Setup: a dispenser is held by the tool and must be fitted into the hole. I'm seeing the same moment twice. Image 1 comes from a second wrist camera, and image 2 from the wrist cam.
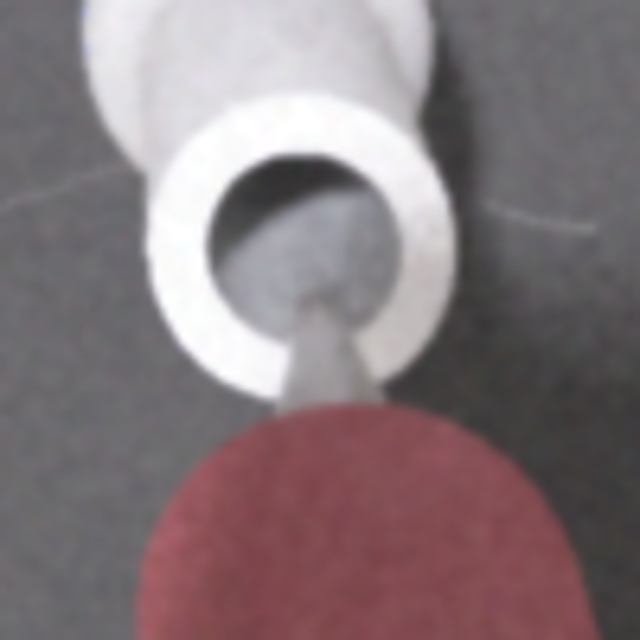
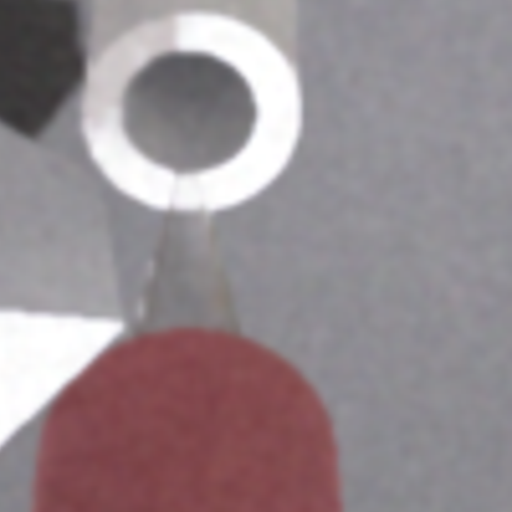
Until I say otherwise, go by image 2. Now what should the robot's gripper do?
It's lined up and straight, so slide it straight in.
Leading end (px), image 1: (315, 309)
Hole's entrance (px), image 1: (302, 249)
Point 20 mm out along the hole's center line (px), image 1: (327, 362)
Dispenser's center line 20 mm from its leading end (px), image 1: (336, 451)
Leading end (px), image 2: (187, 180)
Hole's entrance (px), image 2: (190, 113)
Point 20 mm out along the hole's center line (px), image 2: (185, 239)
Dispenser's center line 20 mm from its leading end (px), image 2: (187, 310)
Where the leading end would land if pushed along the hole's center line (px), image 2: (190, 112)
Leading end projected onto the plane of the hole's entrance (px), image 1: (302, 249)

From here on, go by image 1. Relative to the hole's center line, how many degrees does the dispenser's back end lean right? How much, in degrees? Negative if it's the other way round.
-1
